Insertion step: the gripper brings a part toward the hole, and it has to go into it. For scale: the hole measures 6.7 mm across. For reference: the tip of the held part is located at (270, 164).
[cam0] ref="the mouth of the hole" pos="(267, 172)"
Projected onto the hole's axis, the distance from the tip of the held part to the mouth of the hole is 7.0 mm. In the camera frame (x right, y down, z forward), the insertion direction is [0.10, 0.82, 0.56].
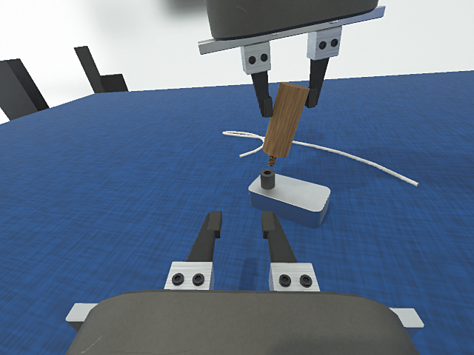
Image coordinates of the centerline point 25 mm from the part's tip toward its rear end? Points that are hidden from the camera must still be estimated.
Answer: (278, 140)
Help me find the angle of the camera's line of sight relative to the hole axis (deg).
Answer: 57
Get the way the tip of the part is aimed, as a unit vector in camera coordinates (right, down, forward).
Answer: [-0.17, 0.83, 0.53]
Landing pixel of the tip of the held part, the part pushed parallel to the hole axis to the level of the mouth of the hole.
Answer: (270, 171)
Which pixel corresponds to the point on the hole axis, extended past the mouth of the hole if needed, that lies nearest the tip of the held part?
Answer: (267, 166)
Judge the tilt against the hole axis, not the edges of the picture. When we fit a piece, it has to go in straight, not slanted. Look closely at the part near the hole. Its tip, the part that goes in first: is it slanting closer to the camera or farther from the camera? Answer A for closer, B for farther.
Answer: A
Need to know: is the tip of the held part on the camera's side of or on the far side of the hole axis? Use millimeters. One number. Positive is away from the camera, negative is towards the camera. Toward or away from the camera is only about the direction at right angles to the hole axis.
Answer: 2.1
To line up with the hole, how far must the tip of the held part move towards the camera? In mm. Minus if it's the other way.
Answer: 2.1
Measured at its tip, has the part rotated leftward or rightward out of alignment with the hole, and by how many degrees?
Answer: Leftward, 16°
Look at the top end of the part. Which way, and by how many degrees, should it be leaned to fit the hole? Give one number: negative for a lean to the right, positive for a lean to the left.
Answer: +16°
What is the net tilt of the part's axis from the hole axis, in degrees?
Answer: 16
